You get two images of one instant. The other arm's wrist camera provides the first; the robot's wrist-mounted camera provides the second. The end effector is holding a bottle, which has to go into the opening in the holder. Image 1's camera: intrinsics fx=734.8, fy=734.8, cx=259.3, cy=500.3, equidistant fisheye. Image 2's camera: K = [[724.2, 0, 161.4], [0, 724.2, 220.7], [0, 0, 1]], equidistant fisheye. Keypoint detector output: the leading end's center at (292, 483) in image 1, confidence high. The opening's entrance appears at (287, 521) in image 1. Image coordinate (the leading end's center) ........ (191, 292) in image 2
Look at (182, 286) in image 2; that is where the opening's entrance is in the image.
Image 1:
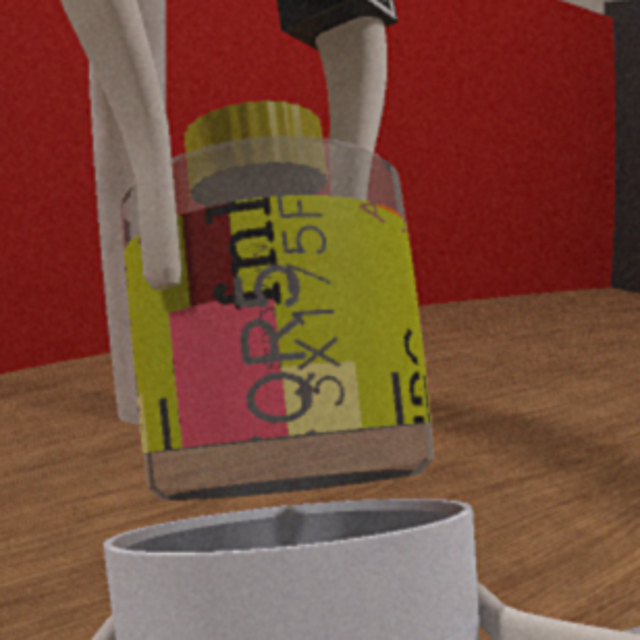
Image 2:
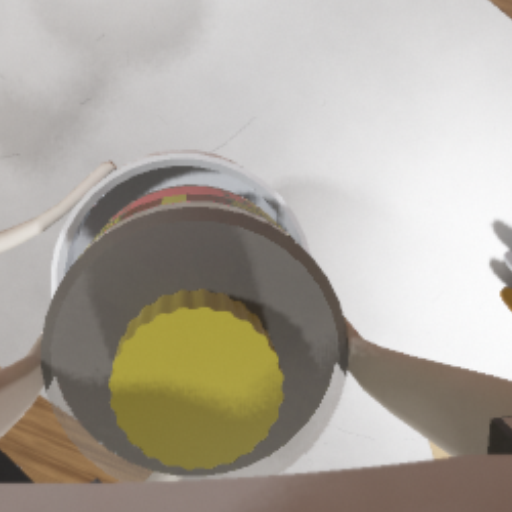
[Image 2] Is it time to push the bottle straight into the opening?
Yes. It's lined up and straight, so push it straight in.
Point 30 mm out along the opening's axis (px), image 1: (270, 353)
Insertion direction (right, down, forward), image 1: [0.10, 0.99, 0.08]
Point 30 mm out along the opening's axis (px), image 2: (181, 318)
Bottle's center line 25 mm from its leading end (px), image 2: (193, 319)
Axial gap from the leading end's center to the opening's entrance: 7 mm
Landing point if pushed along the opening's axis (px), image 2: (191, 286)
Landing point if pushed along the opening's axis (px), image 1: (295, 520)
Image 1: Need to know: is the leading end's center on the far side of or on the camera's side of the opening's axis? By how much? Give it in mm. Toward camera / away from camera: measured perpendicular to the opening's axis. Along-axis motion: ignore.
2 mm to the far side
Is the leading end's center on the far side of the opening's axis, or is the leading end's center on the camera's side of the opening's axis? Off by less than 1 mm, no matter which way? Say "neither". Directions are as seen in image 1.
Far side
